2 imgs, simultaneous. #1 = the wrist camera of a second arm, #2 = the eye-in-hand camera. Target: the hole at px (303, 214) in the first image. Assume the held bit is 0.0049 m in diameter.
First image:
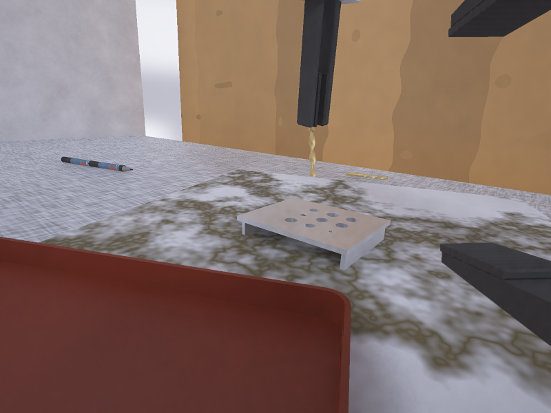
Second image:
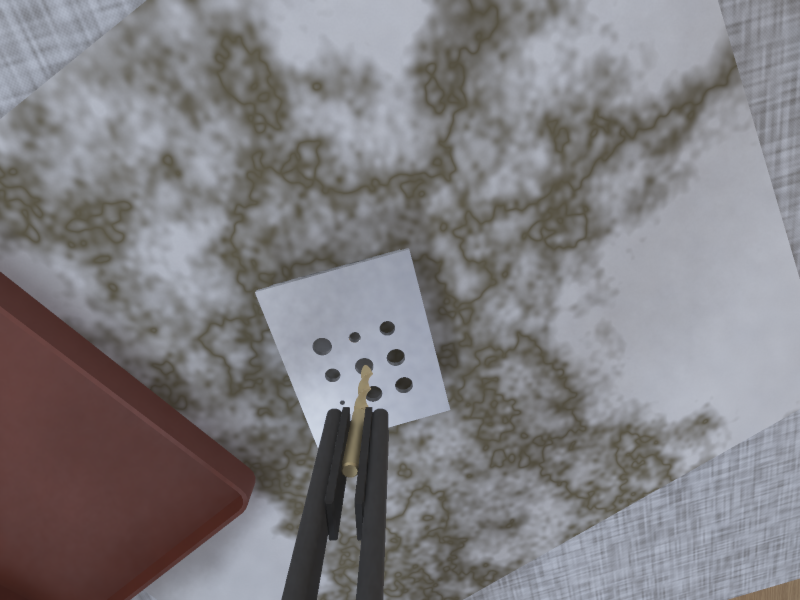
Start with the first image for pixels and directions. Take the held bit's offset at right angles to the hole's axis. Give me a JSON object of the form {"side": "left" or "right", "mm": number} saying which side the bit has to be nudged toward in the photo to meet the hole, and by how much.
{"side": "left", "mm": 5.1}

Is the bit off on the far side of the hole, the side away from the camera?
Yes

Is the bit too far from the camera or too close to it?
Too far from the camera, by 2.8 mm.

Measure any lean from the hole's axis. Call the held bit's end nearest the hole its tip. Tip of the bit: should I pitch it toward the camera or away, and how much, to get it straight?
Toward, 2°

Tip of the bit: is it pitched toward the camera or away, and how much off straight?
Away, 2°

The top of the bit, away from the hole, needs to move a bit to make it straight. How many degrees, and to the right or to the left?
5° to the right

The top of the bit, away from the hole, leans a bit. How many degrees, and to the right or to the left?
5° to the left
